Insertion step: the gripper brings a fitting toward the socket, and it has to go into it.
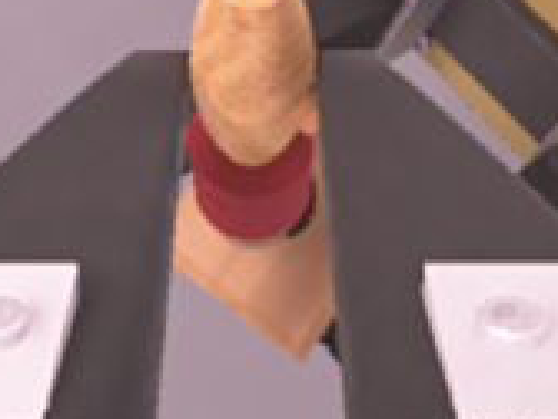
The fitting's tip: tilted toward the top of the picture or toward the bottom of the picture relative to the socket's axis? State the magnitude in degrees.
21.2° down
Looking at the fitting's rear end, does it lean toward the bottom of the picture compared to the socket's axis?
no
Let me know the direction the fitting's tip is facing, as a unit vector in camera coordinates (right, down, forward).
[0.00, 0.60, 0.80]
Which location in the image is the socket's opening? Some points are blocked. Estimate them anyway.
(274, 195)
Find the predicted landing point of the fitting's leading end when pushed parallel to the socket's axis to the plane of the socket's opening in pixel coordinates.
(252, 210)
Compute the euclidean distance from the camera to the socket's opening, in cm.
18.8 cm
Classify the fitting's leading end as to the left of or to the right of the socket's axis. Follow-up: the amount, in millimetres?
3.0 mm left
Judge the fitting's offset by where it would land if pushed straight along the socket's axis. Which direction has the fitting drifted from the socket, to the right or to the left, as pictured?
It has drifted to the left.
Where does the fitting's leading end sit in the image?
(252, 209)
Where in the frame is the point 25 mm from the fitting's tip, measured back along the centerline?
(252, 124)
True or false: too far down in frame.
True
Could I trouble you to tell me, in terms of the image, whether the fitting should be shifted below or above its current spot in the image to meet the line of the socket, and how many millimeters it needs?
Above, 2.0 mm
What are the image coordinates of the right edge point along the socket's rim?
(317, 195)
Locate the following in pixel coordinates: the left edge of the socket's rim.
(230, 195)
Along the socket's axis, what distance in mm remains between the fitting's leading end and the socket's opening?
Can't tell exactly when looking along the axis: about 0 to 16 mm. A look from the side would help.
